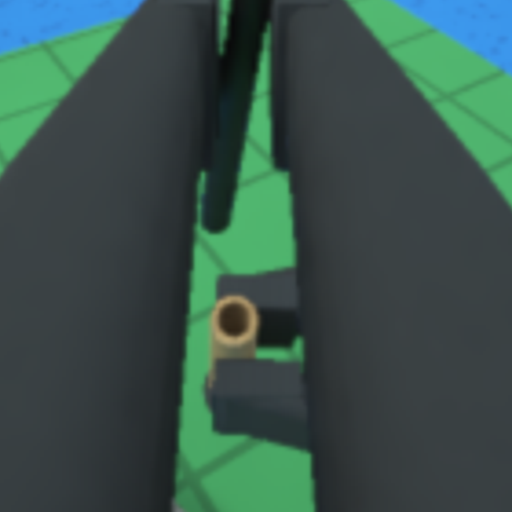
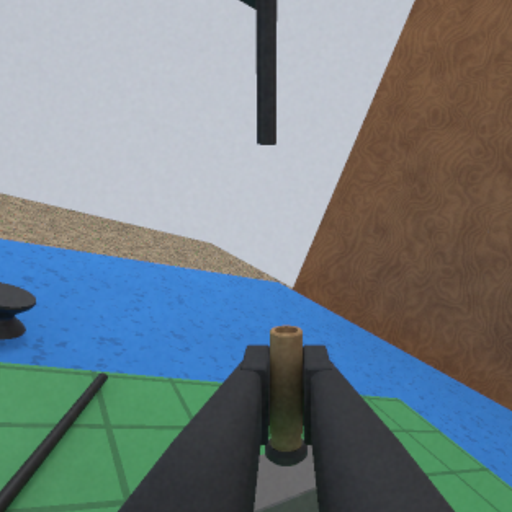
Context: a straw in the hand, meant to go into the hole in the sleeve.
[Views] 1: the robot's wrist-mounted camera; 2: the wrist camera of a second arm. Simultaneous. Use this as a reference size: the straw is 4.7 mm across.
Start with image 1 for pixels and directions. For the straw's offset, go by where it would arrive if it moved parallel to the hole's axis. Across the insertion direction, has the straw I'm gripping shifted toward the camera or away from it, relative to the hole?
It has shifted toward the camera.
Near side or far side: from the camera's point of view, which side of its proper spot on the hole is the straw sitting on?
Near side
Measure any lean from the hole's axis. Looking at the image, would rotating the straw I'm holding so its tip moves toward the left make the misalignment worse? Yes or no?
Yes
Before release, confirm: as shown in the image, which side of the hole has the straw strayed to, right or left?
Left
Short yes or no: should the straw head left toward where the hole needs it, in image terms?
No
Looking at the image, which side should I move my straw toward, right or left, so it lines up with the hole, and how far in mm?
Right, 3.3 mm
